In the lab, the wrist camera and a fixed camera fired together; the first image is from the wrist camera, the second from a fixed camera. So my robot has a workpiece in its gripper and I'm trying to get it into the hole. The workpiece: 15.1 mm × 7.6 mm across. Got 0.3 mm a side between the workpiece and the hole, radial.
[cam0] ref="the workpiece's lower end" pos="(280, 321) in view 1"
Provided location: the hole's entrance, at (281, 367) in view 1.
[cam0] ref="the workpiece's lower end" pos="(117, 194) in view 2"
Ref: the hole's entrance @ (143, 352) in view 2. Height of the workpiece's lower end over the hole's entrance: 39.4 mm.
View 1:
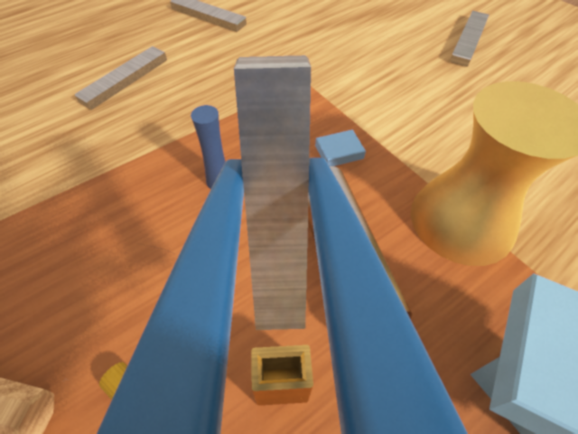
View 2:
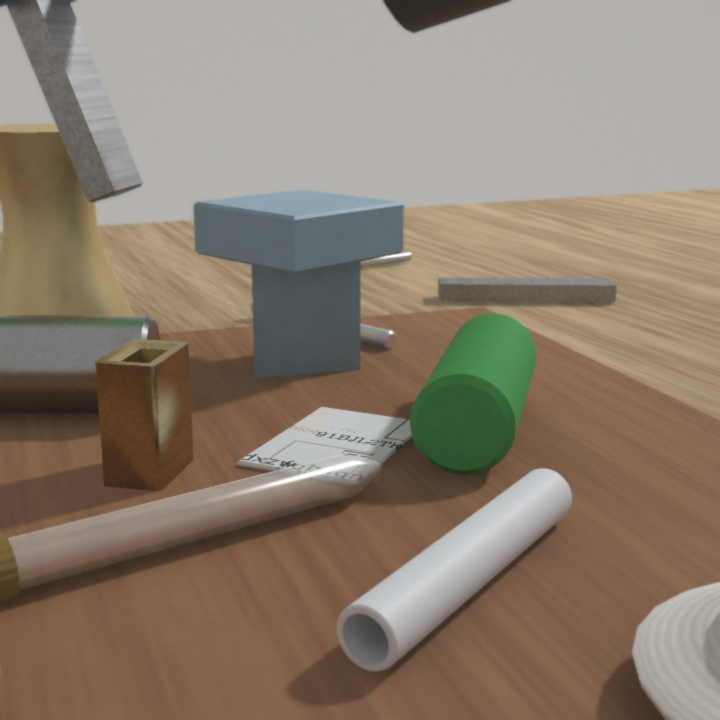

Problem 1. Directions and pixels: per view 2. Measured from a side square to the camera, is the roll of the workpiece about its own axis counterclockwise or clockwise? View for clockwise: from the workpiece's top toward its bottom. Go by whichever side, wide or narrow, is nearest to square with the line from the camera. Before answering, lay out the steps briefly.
Across its bottom, its midline runs from (106, 198) to (127, 190)
Square to the camera, that would run from (104, 199) to (129, 189)
So it's rolled about 28° clockwise
Final answer: Clockwise
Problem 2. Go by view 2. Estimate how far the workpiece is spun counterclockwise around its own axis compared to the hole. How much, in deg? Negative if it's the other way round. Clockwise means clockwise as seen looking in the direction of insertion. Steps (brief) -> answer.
Across its bottom, its midline runs from (106, 198) to (127, 190)
Matched to the hole, that would run from (106, 198) to (128, 190)
So it's rolled about 2° clockwise
Final answer: -2
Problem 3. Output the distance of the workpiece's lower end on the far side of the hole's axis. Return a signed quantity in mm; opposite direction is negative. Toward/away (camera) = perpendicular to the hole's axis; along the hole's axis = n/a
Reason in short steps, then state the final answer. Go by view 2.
View 2: bottom at (117, 194), hole at (143, 352)
View 1: bottom at (280, 321), hole at (281, 367)
Let g be the gap along the axis, d the offset away from view 2's camera, and s the offset to the right in view 2
s ≈ -4.0 mm
In view 2 it looks 38.5 mm out along the axis: 0.97 g + 0.26 d = 38.5
In view 1 it looks -0.4 mm across the axis (right is positive): 0.88 d + 0.47 s = -0.4
Solving: g = 39.2 mm, d = 1.7 mm
Final answer: 1.7
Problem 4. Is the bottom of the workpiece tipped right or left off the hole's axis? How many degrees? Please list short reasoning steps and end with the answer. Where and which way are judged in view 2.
Bottom at (117, 194)
30 mm back along its center line: (67, 74)
If it were straight, that would be at (109, 65)
The difference has a component of 42.3 px left
At about 4.37 px/mm, that's 42.3 / 4.37 = 9.7 mm
Its top leans asin(9.7 / 30) = 19° that way, so its bottom points right
Final answer: 19° right
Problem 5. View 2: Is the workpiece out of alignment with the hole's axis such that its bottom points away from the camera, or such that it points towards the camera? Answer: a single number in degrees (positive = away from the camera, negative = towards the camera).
-9
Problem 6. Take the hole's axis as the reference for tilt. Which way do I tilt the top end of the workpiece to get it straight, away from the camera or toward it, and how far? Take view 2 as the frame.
Toward the camera, 9 degrees
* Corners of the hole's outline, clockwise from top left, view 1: (261, 357), (300, 355), (302, 377), (261, 379)
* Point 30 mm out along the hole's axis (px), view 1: (281, 344)
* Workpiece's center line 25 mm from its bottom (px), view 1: (278, 260)
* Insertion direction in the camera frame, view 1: [0.00, 0.59, 0.81]
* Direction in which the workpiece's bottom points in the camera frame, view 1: [0.02, 0.84, 0.55]
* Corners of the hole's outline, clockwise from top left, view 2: (114, 359), (140, 343), (170, 345), (145, 361)
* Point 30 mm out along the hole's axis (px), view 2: (136, 233)
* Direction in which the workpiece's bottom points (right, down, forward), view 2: [0.34, 0.92, 0.19]
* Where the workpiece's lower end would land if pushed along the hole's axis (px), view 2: (126, 351)
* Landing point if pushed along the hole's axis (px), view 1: (280, 355)
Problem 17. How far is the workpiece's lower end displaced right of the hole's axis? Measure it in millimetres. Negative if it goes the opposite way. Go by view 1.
-0.4
